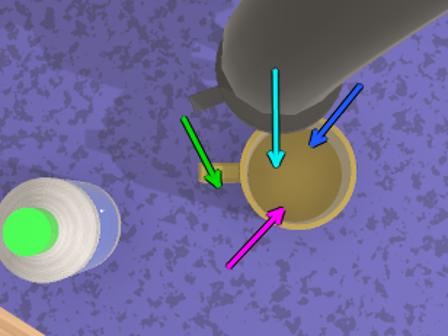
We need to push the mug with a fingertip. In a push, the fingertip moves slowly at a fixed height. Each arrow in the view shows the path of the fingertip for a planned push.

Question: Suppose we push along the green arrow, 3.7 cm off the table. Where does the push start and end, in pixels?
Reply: From (183, 118) to (218, 184)

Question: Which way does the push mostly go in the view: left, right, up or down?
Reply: down

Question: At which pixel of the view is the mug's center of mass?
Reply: (287, 173)

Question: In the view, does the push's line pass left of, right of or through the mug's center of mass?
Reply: Left of it

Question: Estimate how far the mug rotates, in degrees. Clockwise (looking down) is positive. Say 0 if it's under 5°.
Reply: -21
